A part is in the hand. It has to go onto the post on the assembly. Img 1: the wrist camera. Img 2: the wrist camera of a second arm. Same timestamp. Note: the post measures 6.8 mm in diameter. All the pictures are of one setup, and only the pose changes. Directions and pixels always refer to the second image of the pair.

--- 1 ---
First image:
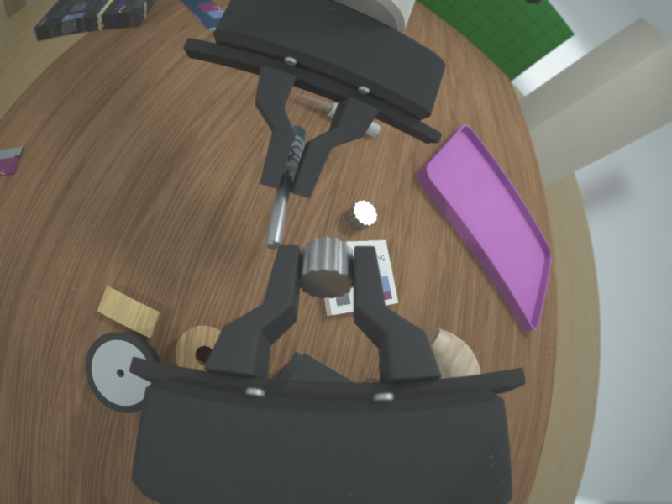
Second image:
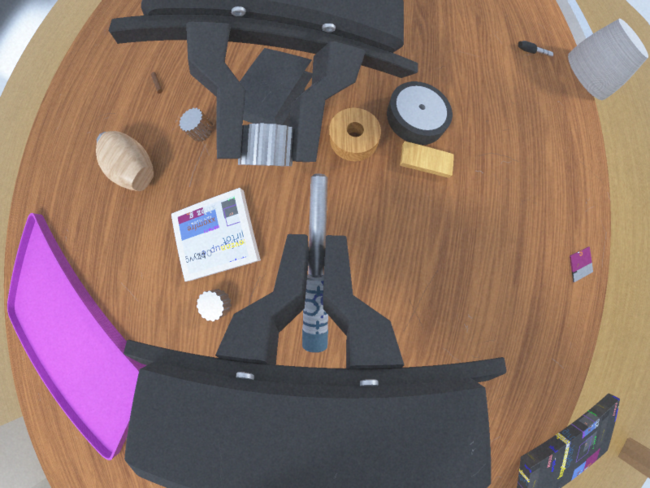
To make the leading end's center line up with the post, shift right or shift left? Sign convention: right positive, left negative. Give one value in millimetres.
21
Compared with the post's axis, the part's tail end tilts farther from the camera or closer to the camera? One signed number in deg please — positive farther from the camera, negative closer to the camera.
-9
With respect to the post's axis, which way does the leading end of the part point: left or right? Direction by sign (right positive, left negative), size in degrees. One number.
-1
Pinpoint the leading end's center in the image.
(265, 165)
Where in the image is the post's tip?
(319, 174)
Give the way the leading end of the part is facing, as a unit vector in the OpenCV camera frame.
[-0.07, 0.96, 0.26]

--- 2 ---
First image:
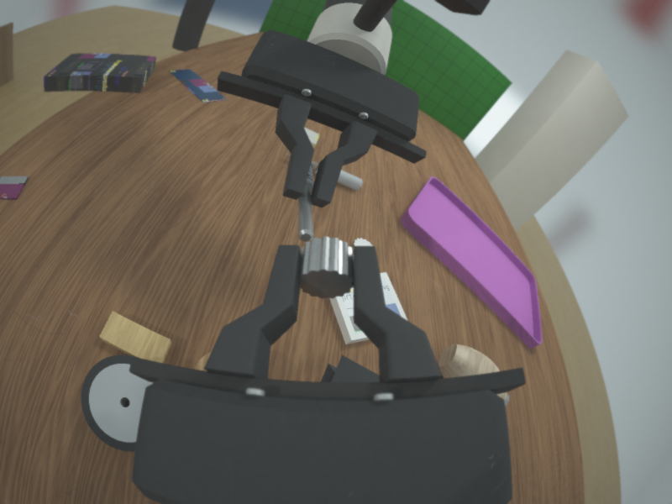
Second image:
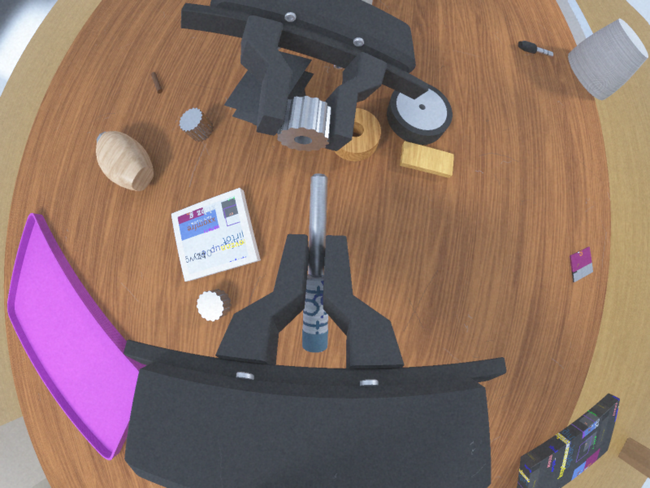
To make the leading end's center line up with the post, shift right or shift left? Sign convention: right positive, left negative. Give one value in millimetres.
7
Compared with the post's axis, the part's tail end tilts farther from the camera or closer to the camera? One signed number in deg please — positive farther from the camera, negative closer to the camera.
12
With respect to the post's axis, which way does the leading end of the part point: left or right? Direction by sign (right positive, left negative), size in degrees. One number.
-3
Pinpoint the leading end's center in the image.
(303, 140)
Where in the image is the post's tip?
(319, 174)
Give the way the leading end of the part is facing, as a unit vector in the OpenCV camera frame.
[-0.08, 0.99, -0.10]

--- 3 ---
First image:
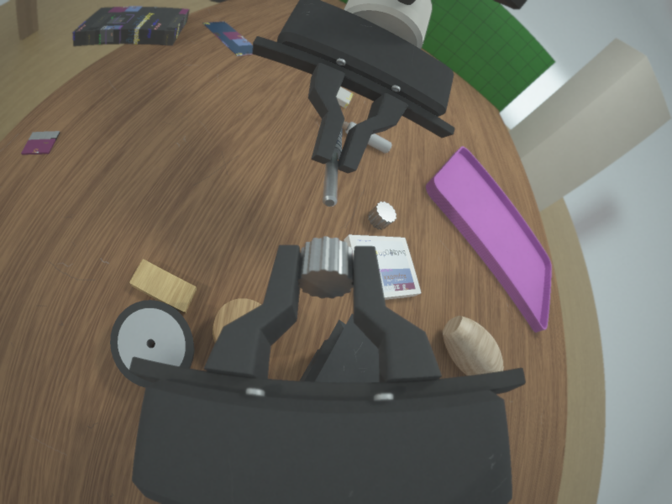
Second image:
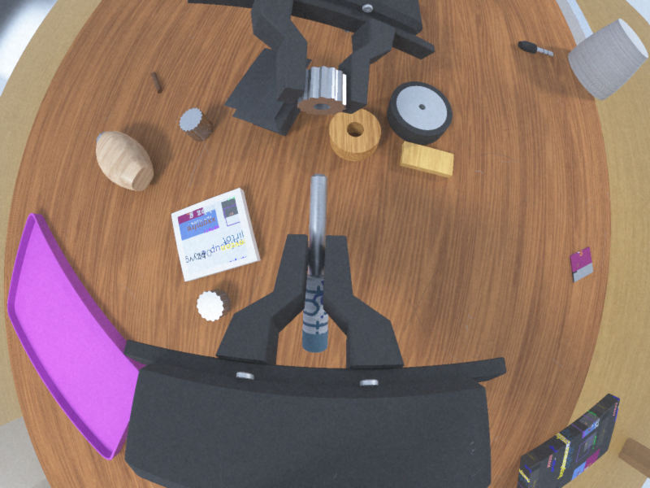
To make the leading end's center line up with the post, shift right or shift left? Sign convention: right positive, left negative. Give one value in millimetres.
0
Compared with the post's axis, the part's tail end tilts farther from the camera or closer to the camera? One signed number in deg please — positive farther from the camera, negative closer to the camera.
0
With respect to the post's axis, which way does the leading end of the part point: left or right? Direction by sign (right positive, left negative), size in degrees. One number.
0
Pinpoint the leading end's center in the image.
(321, 106)
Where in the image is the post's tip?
(319, 174)
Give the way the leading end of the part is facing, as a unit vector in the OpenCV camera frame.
[-0.03, 0.99, 0.10]
